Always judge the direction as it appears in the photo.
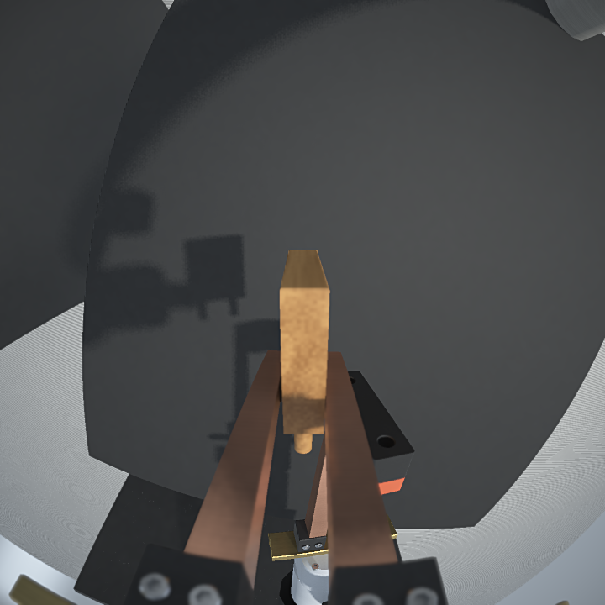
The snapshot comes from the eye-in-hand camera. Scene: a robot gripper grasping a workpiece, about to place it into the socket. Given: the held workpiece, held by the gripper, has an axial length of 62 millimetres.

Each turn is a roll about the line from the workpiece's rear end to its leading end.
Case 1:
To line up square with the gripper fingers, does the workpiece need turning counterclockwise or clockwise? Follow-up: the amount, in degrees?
Clockwise, 2 degrees
